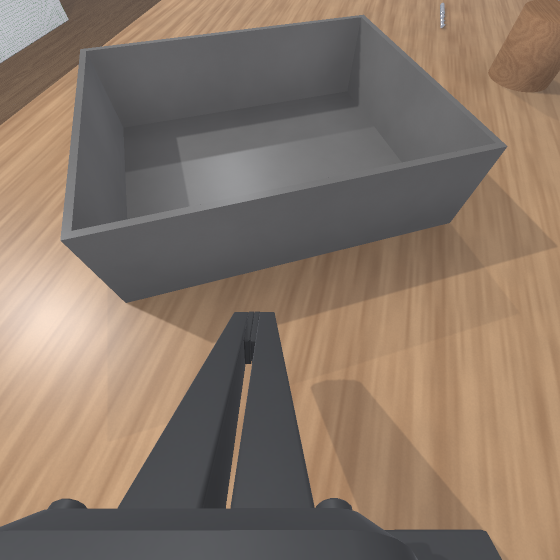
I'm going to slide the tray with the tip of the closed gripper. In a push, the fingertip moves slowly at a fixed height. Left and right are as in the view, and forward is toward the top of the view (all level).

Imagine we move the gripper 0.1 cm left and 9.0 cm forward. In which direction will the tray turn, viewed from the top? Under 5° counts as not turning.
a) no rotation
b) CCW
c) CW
a
